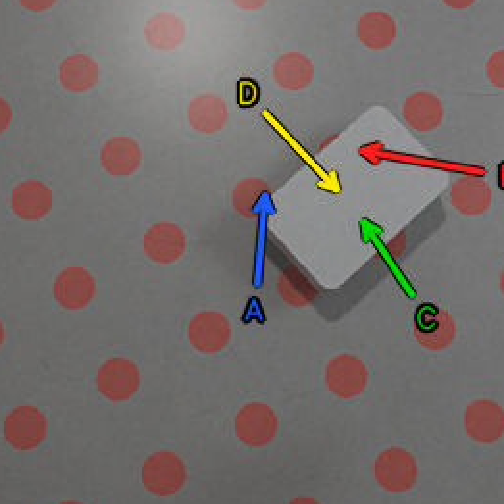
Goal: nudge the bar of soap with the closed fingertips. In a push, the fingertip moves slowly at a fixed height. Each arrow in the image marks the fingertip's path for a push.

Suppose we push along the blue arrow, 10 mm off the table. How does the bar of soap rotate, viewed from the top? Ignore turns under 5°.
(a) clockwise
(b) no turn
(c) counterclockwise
a
